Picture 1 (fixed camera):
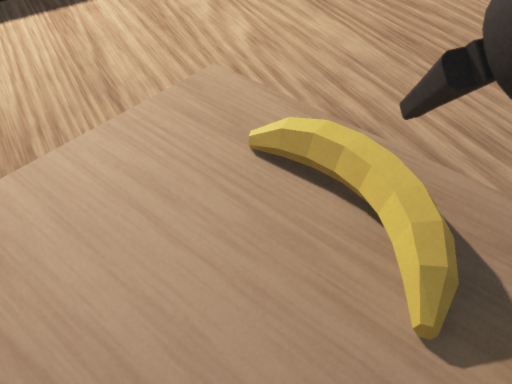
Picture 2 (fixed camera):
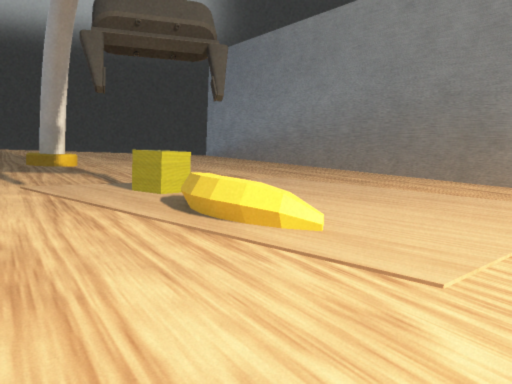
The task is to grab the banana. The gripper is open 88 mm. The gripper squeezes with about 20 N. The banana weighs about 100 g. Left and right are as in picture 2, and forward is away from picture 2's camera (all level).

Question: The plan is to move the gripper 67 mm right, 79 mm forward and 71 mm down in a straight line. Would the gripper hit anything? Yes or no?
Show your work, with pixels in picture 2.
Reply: Path of the gripper's tip: (161, 94) to (242, 177)
Height above the table: 92 mm to 20 mm
Nothing is in the way.
Answer: No
